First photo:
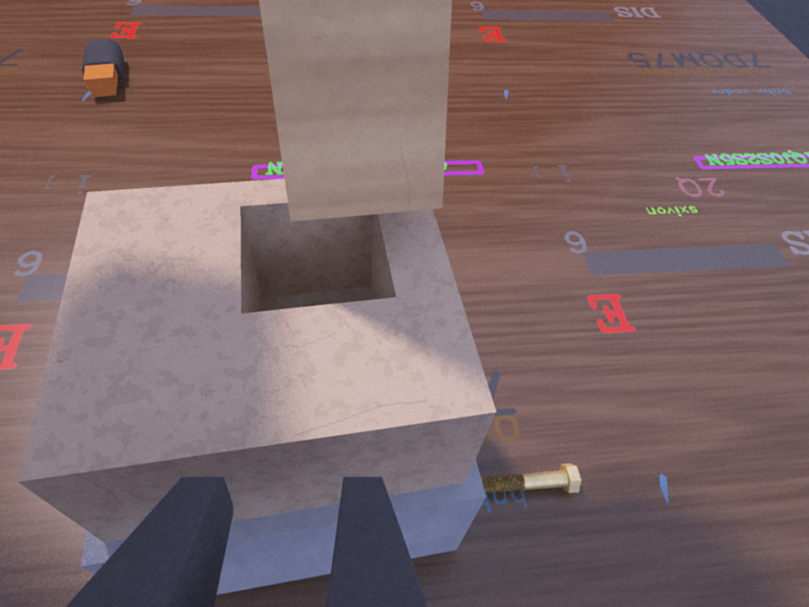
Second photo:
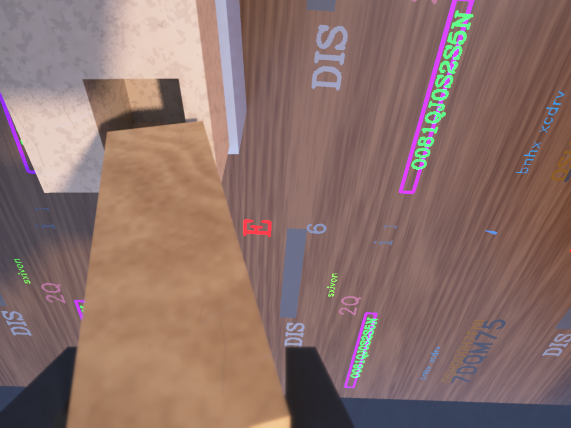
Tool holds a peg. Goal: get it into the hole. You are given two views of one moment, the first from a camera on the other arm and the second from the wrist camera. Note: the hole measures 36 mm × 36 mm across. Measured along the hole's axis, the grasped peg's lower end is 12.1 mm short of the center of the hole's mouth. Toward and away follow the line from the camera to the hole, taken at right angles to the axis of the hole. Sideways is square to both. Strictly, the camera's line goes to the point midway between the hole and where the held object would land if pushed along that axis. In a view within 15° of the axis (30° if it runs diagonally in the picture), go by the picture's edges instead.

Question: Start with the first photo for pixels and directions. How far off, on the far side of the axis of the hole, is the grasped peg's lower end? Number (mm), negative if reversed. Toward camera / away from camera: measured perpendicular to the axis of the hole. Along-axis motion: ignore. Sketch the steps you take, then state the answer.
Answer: The first photo: tip at [358, 182], hole at [314, 249]
The second photo: tip at [164, 166], hole at [140, 123]
Let g be the gap along the axis, d the offset away from the first photo's camera, and s the offset to the right in the first photo
s ≈ 12.0 mm
In the first photo it looks 15.6 mm out along the axis: 0.69 g + 0.73 d - 0.05 s = 15.6
In the second photo it looks 9.6 mm out along the axis: 0.52 g - 0.48 d + 0.71 s = 9.6
Solving: g = 12.0 mm, d = 10.8 mm
Final answer: +10.8
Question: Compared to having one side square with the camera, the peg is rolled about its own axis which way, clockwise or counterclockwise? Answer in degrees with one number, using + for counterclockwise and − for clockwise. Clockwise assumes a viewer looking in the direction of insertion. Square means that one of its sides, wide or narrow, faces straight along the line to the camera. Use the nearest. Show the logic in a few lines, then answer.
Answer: Across its tip, its midline runs from [289, 188] to [426, 177]
Square to the camera, that would run from [289, 185] to [427, 180]
So it's rolled about 6° counterclockwise
Final answer: +6
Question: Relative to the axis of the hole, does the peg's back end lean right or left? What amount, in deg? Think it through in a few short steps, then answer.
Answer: Tip at [358, 182]
30 mm back along its center line: [351, 53]
If it were straight, that would be at [358, 68]
The difference has a component of 5.0 px left
At about 4.74 px/mm, that's 5.0 / 4.74 = 1.1 mm
Its back end leans asin(1.1 / 30) = 2° that way, so its tip points right
Final answer: 2 deg left
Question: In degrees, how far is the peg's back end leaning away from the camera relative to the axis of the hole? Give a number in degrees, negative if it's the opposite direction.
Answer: +16
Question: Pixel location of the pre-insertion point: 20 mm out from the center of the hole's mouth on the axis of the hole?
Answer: [308, 187]
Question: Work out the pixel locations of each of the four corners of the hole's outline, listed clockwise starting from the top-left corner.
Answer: [240, 206], [373, 196], [396, 297], [241, 313]
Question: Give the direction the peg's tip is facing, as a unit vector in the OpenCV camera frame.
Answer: [0.00, 0.80, 0.60]
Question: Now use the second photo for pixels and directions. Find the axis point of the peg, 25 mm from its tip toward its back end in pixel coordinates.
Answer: [167, 201]
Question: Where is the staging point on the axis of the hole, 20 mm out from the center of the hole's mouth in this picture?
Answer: [125, 147]
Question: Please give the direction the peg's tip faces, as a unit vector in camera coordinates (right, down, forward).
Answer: [-0.27, -0.58, 0.77]
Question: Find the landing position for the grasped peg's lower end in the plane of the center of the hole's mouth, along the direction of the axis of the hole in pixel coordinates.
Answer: [170, 151]
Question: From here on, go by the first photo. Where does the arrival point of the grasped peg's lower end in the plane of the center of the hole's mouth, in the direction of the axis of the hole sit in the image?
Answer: [358, 218]
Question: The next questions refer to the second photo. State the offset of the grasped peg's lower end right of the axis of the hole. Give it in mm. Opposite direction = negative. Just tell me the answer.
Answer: +15.2
